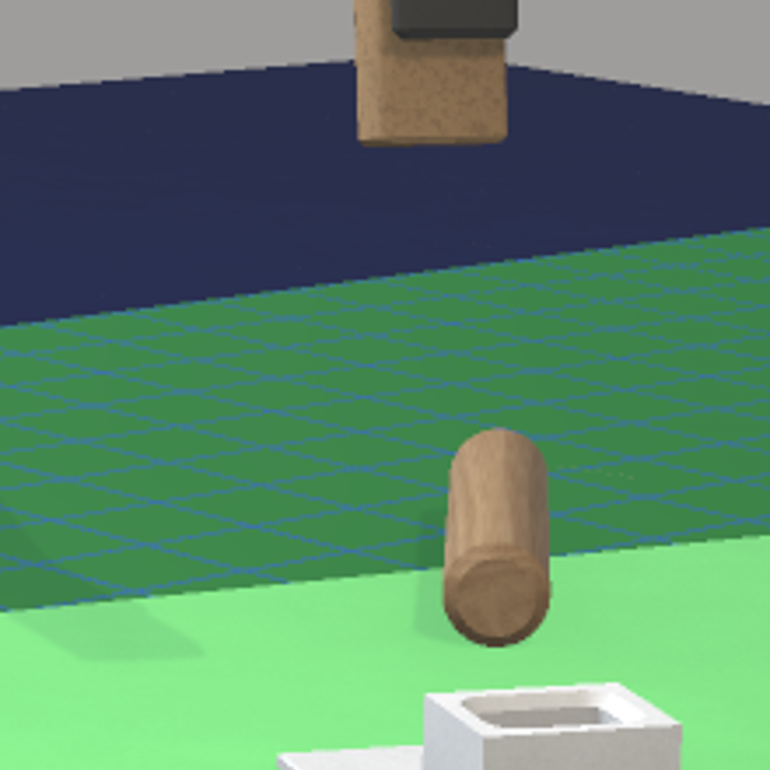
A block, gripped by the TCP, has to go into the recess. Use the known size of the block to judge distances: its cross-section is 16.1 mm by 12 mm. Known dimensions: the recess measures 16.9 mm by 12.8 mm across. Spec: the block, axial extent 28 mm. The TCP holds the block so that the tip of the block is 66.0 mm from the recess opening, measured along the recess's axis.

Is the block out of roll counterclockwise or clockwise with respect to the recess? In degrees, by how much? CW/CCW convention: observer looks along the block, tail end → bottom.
Clockwise, 3.0°

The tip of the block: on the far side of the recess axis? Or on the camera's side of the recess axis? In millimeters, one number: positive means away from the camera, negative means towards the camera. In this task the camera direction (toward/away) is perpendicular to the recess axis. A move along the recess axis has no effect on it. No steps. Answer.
11.8

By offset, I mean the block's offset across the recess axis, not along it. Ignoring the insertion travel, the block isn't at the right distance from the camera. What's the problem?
It's too far from the camera.

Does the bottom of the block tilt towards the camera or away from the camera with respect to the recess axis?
Towards

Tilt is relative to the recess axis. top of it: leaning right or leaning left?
left

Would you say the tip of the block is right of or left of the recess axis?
Left

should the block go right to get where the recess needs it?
yes

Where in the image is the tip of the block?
[433, 144]

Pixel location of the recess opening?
[552, 709]

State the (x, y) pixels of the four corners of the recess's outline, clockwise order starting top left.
[468, 700], [598, 692], [637, 718], [504, 726]

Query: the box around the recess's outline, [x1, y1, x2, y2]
[468, 692, 637, 726]

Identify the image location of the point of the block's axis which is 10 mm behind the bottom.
[430, 60]

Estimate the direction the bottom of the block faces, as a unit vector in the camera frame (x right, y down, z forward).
[0.03, 1.00, 0.06]

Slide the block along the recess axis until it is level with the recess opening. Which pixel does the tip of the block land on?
[416, 681]

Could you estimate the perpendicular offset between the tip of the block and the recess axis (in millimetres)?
20.3 mm

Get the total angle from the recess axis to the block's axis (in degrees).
10.3°
